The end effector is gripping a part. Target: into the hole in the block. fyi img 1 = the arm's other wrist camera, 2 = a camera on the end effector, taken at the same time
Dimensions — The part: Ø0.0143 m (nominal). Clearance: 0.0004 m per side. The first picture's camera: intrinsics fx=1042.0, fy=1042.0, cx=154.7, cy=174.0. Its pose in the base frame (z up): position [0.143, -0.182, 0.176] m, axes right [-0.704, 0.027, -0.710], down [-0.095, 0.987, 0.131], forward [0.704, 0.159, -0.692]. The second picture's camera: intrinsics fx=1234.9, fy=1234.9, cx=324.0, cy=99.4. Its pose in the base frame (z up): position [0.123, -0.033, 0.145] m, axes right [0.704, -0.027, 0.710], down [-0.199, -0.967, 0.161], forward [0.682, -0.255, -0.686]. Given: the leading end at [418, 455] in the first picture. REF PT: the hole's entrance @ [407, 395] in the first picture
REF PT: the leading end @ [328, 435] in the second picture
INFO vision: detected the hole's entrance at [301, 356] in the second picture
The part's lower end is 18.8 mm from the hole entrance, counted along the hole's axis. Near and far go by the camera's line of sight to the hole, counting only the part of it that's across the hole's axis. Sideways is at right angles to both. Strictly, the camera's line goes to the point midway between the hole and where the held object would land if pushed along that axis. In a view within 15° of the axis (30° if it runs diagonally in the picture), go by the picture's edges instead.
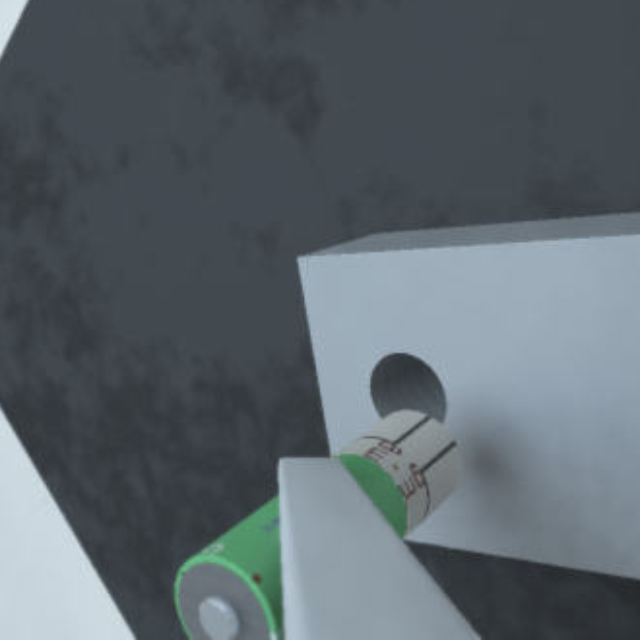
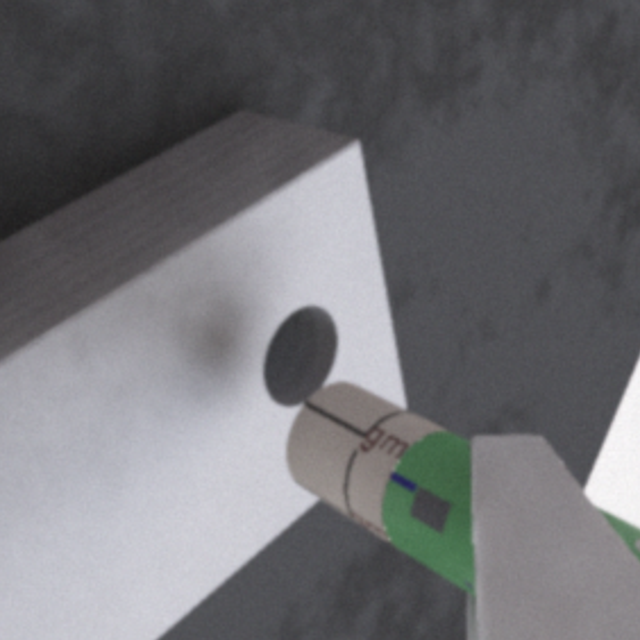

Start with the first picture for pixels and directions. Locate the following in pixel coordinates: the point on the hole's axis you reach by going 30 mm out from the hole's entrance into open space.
[299, 450]

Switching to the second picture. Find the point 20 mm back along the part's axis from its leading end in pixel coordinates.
[440, 498]

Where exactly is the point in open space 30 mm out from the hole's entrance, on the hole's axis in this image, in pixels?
[465, 427]

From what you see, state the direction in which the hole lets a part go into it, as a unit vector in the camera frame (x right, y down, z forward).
[-0.71, -0.16, 0.69]

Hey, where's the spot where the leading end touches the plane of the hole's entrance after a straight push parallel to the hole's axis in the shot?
[230, 387]

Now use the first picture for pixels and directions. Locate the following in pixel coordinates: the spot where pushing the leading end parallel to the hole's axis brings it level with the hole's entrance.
[480, 418]

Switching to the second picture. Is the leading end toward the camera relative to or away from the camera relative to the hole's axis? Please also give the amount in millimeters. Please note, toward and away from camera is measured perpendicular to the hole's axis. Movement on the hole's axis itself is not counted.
toward, 11 mm

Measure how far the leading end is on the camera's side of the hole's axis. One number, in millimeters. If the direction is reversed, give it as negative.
11

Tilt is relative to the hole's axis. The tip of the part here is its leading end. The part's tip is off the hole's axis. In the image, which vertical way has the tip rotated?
Up

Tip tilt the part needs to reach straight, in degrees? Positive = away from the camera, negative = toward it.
-5°

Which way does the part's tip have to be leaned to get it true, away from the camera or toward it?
Toward

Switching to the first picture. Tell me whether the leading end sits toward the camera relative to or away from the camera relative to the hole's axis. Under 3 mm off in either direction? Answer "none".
toward

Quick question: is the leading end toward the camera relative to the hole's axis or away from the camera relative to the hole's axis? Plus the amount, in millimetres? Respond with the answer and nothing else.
toward, 10 mm

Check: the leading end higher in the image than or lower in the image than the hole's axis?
lower

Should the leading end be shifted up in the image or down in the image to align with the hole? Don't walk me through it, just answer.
up
